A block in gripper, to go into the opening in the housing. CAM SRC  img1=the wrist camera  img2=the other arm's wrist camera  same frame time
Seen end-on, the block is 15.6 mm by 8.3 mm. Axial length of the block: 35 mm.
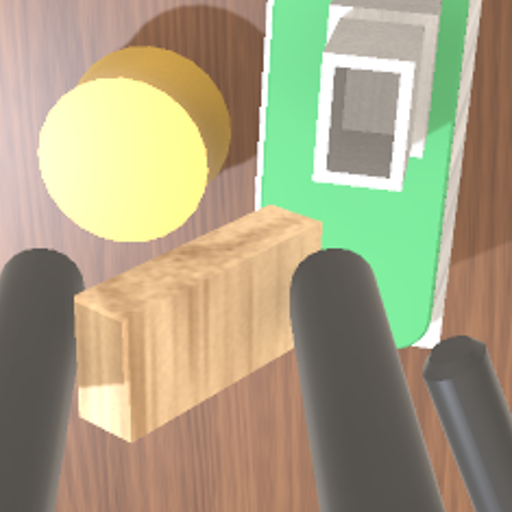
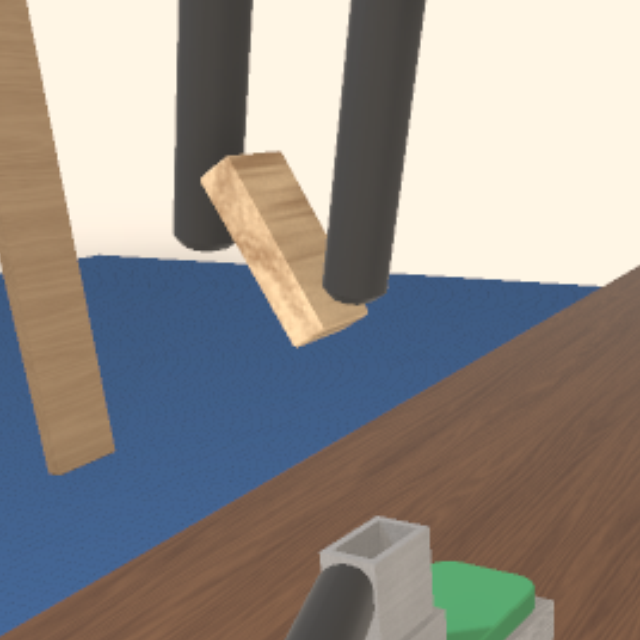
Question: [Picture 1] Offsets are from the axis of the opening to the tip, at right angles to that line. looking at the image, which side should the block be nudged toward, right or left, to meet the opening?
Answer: right
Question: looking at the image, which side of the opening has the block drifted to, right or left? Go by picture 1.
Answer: left
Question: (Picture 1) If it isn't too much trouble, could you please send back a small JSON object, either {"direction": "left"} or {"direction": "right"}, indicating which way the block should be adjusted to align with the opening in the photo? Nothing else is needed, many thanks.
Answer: {"direction": "right"}
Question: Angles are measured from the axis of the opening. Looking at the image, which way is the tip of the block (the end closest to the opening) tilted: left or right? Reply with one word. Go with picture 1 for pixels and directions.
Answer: right
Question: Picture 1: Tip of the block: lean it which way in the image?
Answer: Left
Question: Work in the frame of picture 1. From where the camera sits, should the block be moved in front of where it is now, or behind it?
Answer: in front
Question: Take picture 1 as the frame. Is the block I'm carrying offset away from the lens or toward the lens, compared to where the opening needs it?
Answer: It's offset away from the lens.
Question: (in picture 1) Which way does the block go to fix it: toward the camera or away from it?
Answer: Toward the camera, 5 mm.
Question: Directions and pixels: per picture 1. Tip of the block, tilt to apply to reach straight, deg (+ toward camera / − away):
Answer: -10°
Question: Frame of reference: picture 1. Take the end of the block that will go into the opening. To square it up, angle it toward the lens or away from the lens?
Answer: Away from the lens
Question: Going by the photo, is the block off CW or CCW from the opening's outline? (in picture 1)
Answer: It's off 2° CCW.
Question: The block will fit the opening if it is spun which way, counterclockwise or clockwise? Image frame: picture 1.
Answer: clockwise
